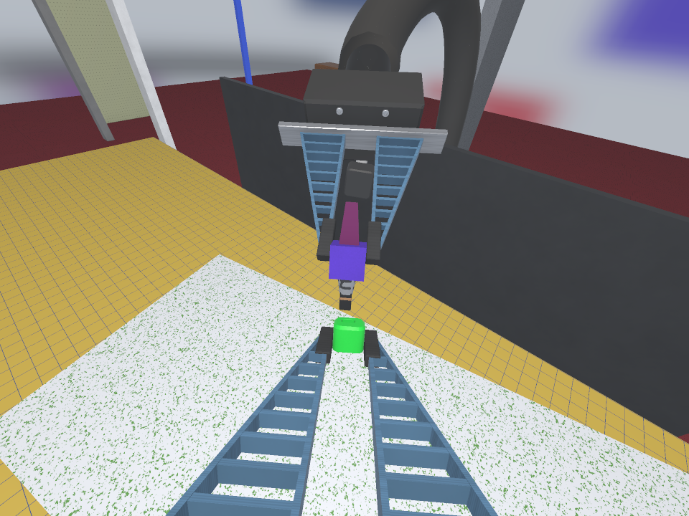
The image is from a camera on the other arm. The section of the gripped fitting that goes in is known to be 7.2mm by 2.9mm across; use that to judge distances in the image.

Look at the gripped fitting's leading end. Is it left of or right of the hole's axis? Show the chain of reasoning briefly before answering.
Tip at [344, 309], hole at [348, 320]
Gap along the axis ≈ 3.8 mm
Pushed straight in, it lands at [344, 314]
Its miss has a component of 4.2 px left
Scale that way ≈ 1.65 px/mm
Offset = 4.2 / 1.65 = 2.5 mm
So: left

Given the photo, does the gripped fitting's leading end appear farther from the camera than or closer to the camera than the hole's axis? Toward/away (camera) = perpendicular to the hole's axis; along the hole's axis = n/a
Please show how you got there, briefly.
Tip at [344, 309], hole at [348, 320]
Gap along the axis ≈ 3.8 mm
Pushed straight in, it lands at [344, 314]
Its miss has a component of 5.8 px farther from the camera
Scale that way ≈ 0.77 px/mm
Offset = 5.8 / 0.77 = 7.5 mm
So: farther

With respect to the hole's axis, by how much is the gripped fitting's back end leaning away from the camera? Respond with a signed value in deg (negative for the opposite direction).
0
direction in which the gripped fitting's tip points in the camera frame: [-0.06, 0.97, 0.25]
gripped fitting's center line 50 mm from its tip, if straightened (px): [350, 228]
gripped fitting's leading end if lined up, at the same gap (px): [348, 315]
